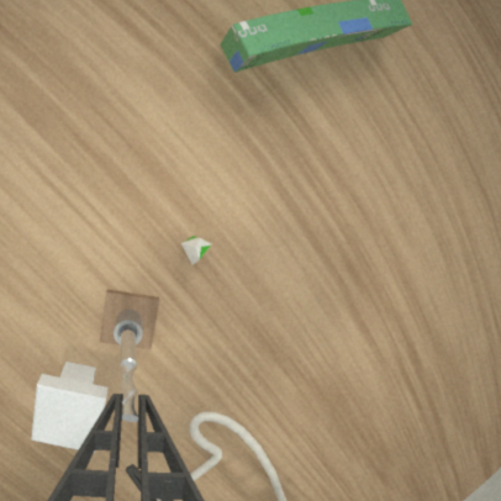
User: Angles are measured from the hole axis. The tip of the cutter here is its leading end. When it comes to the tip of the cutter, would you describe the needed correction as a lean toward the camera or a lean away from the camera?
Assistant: Away
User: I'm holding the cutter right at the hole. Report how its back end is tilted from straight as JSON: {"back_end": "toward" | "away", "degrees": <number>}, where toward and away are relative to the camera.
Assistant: {"back_end": "away", "degrees": 6}
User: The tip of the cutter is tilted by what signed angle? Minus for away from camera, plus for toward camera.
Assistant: +6°
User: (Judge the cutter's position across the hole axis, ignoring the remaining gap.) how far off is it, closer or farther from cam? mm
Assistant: closer, 2 mm
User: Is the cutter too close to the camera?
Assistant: Yes.
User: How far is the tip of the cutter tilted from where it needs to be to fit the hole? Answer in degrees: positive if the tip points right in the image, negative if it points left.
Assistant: -3°
